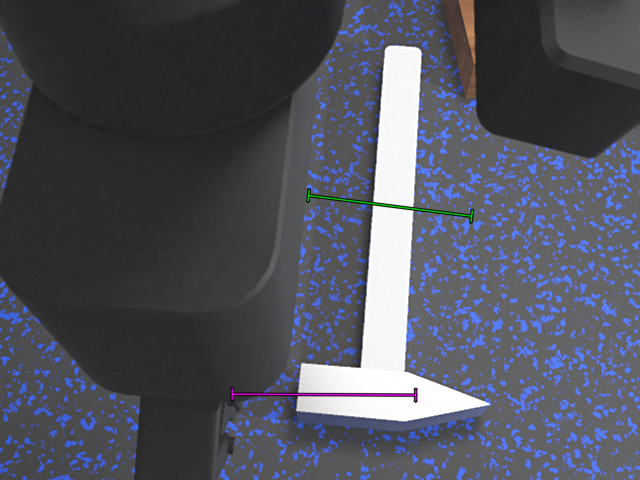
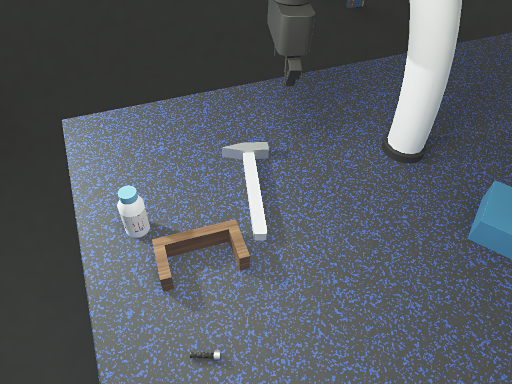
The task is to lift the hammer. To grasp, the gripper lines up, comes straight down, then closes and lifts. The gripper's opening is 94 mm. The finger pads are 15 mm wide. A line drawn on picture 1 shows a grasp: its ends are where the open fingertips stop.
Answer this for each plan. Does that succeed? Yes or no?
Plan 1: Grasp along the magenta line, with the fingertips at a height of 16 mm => No
